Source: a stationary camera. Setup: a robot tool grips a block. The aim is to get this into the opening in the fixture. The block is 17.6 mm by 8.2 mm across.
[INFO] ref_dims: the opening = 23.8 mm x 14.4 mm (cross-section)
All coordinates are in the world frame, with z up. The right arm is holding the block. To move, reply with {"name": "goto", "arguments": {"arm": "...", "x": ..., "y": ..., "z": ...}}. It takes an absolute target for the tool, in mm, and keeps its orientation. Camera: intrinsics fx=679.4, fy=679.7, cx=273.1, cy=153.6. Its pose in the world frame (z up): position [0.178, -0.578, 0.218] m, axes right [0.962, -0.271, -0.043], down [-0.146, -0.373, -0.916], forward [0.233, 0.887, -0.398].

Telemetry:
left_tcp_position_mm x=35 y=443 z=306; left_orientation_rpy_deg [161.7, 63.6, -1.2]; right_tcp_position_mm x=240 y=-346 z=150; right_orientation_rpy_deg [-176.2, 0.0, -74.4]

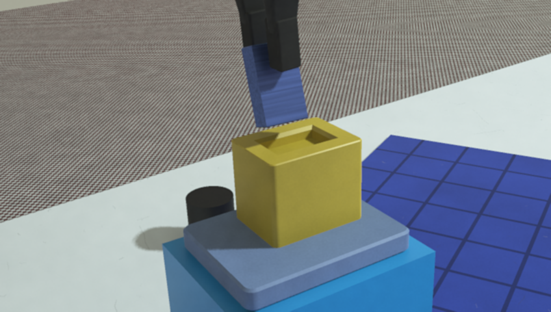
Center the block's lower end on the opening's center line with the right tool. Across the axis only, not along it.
{"name": "goto", "arguments": {"arm": "right", "x": 245, "y": -346, "z": 150}}
